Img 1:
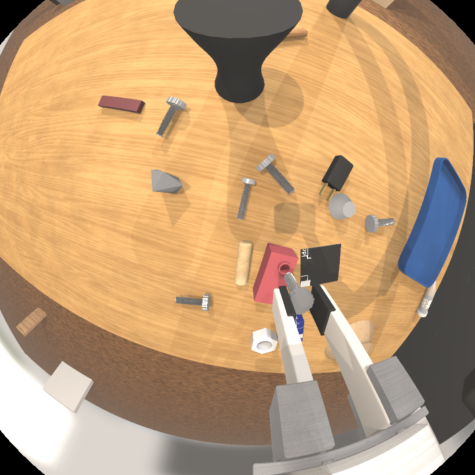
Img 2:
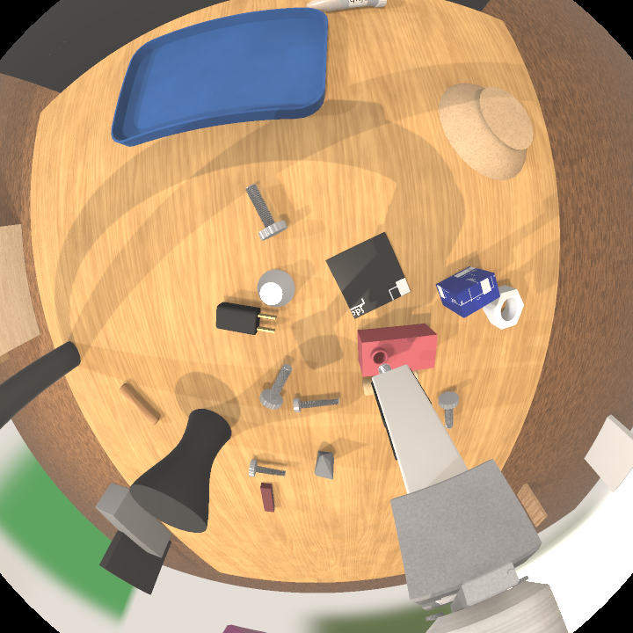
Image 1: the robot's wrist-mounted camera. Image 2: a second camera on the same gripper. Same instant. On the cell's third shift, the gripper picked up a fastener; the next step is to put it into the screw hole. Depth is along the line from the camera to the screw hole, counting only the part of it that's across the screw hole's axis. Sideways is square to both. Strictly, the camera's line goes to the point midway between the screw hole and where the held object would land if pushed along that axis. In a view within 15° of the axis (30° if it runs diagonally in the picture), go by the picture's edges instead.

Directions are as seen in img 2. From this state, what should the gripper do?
It's lined up and straight, so push it straight in.
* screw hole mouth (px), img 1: (285, 269)
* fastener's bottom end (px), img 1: (288, 276)
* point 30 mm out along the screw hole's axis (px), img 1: (291, 283)
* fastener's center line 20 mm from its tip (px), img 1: (293, 287)
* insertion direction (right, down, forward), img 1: [0.02, -0.30, 0.95]
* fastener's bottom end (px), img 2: (384, 368)
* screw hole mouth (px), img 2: (379, 358)
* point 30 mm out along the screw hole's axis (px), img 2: (388, 376)
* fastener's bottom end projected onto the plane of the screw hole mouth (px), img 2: (379, 358)
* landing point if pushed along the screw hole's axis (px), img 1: (285, 268)
